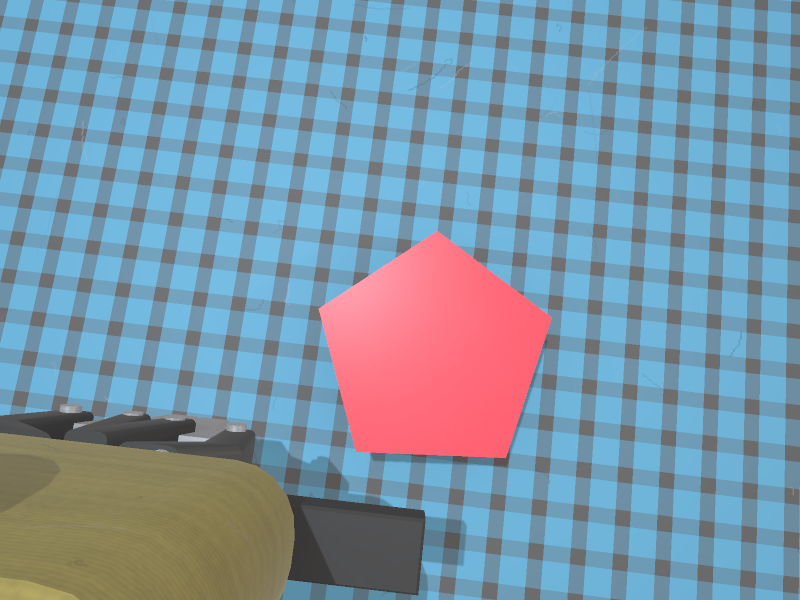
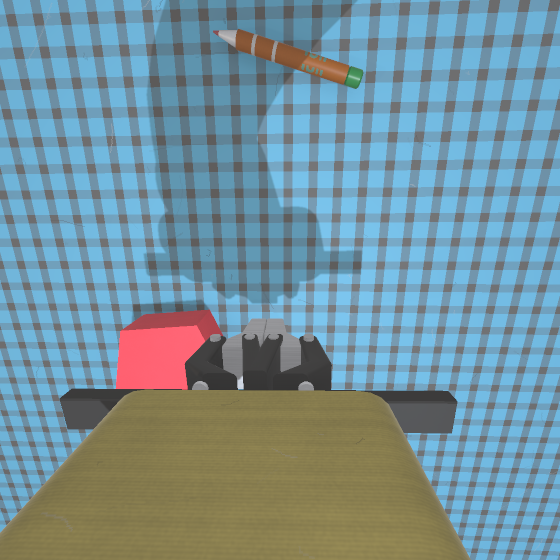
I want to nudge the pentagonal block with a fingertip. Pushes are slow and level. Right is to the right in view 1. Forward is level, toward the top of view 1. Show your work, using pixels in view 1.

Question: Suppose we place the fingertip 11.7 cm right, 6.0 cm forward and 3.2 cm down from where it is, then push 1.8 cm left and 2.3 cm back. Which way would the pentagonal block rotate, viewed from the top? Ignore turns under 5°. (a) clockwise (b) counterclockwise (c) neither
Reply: Center of mass: (431, 352)
Path: (553, 271) to (506, 332)
Looking along the push, its line passes 1.7 cm left of the center of mass.
Pushing on the left turns it clockwise.
Answer: a
